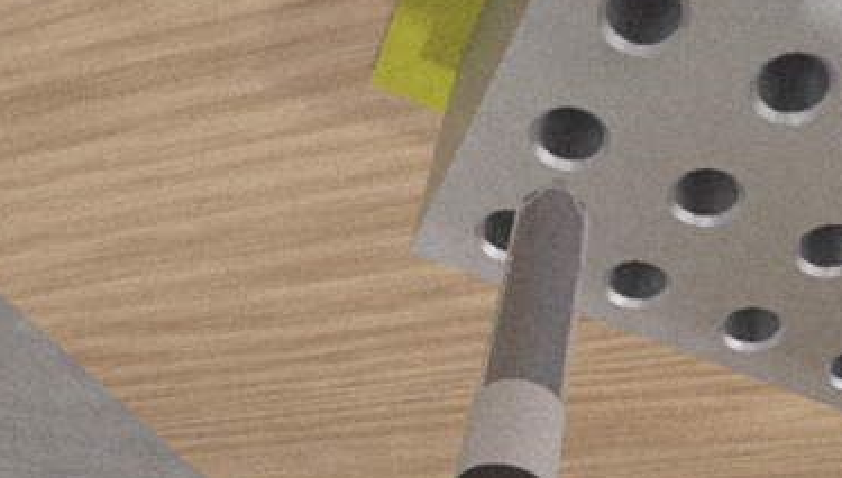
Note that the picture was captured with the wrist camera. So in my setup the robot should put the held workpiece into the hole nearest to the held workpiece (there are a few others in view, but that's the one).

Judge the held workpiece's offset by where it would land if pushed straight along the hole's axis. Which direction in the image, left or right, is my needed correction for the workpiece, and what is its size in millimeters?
Right, 0.7 mm

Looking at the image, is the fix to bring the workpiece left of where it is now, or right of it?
The fix is to bring it right.

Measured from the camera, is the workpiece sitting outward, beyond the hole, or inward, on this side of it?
Inward

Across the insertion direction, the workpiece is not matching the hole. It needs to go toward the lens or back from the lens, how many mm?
Back from the lens, 5.3 mm.

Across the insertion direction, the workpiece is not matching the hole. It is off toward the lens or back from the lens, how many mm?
Toward the lens, 5.3 mm.

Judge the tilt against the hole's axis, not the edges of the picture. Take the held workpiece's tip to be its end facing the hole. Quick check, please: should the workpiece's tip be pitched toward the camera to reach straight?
Yes
